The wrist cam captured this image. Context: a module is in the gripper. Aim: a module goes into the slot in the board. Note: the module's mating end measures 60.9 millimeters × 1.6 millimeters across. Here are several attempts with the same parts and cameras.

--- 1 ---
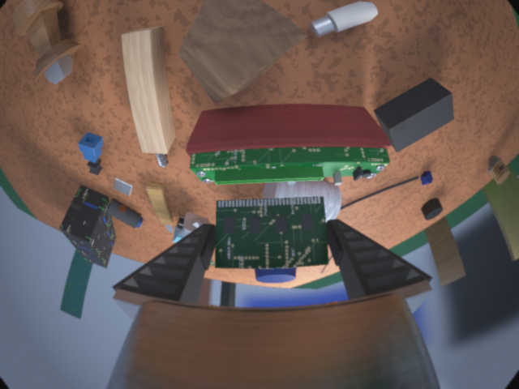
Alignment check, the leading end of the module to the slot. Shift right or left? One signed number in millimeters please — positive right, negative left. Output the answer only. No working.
0
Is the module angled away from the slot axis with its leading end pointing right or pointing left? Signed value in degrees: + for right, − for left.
0
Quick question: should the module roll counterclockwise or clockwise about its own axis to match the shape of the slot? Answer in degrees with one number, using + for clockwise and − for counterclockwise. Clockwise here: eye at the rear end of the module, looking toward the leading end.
0
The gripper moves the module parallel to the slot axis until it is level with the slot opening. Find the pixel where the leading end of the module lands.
[269, 180]

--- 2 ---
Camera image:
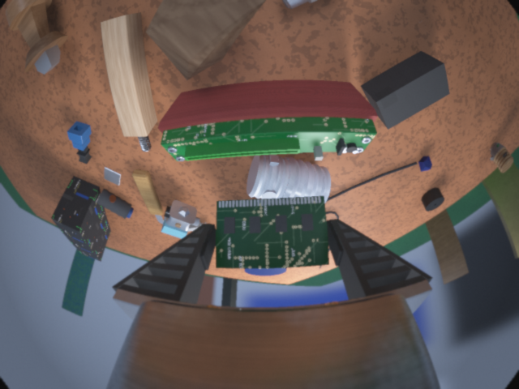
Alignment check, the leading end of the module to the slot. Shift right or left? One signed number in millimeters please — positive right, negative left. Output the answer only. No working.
-16
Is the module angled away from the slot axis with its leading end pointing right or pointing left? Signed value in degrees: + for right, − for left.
0
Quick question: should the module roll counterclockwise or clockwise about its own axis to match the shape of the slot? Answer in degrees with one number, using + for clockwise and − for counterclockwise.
1
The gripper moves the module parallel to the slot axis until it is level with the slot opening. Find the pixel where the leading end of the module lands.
[268, 163]

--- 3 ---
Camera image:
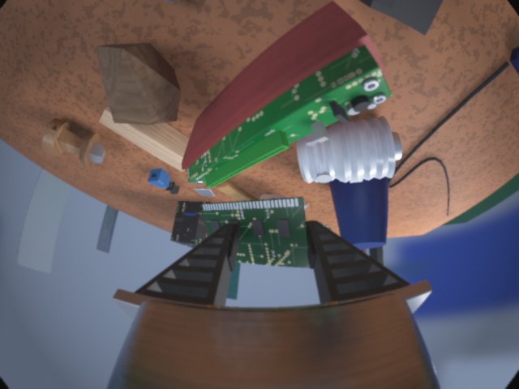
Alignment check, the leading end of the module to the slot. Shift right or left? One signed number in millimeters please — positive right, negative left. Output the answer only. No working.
0
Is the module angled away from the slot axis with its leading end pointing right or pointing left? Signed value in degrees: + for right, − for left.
-2
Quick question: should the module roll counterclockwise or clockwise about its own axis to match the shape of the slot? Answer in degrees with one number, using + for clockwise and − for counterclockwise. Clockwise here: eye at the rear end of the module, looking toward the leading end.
-18
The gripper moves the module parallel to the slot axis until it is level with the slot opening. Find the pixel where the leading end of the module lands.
[240, 173]
